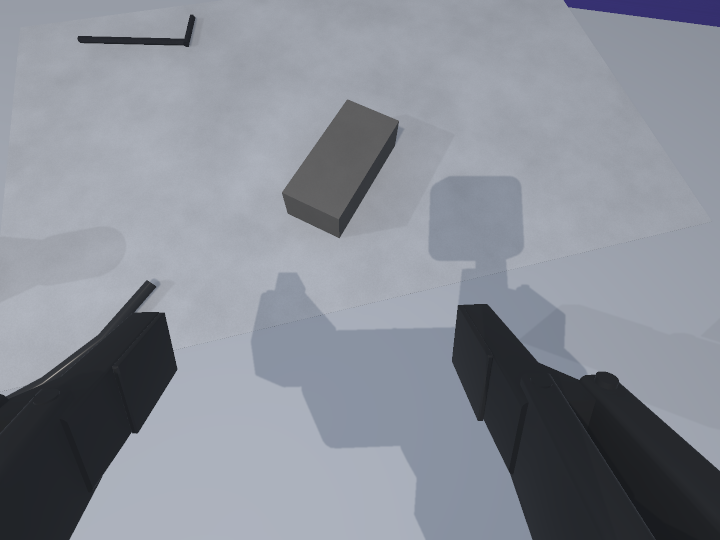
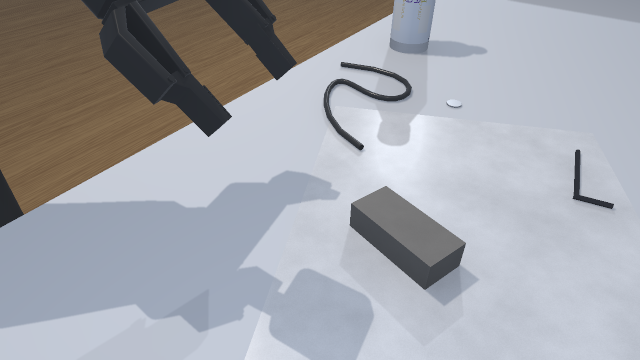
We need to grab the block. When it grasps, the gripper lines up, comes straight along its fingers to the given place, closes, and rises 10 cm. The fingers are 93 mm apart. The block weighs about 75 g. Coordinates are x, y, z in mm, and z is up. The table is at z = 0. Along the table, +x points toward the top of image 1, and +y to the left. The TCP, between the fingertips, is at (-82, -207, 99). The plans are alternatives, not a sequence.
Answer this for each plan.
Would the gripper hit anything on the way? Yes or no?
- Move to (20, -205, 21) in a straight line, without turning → No
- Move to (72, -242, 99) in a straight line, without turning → No
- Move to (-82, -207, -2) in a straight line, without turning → Yes
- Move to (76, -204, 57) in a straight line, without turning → No
